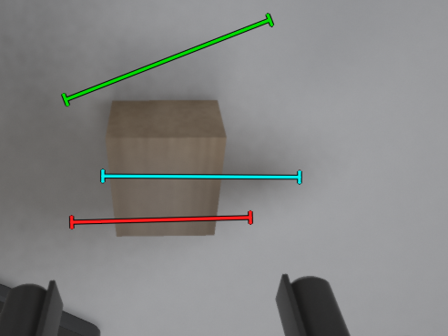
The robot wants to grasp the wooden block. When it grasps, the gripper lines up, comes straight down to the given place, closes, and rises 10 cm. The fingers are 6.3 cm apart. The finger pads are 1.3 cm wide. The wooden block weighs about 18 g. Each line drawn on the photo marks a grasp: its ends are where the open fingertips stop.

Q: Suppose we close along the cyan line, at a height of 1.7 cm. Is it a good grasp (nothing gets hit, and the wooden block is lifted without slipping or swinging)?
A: Yes
